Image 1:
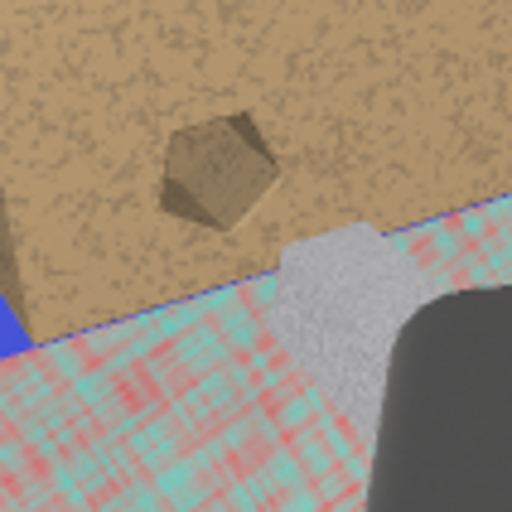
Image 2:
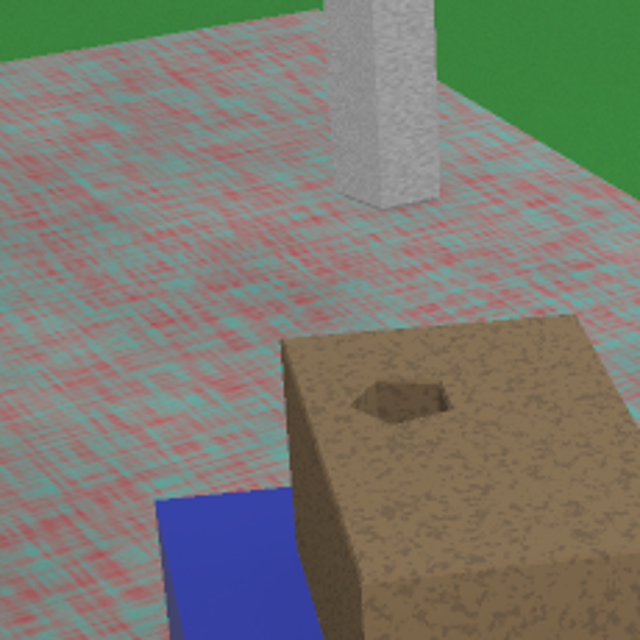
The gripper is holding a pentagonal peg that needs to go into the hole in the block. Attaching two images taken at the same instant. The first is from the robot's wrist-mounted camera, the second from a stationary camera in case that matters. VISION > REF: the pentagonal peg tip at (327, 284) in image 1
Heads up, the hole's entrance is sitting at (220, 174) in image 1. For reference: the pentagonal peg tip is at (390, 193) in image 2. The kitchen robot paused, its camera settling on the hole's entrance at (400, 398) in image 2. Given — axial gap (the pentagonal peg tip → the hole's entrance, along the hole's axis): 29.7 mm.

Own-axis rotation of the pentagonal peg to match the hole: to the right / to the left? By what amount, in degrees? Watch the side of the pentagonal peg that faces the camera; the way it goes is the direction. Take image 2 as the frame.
0.0°
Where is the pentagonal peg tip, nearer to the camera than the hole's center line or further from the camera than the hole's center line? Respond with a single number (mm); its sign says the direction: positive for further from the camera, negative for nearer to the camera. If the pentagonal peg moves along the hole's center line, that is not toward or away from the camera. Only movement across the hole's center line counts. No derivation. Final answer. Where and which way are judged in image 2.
0
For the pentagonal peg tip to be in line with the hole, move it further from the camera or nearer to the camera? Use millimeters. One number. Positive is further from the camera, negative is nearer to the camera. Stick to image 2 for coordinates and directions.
0
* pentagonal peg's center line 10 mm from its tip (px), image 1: (371, 327)
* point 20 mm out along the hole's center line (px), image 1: (289, 245)
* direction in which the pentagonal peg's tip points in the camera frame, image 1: [-0.50, -0.27, 0.82]
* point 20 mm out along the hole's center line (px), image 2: (394, 262)
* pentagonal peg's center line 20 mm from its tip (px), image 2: (383, 43)
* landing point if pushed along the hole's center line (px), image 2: (400, 398)
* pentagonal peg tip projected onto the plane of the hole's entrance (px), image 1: (220, 175)
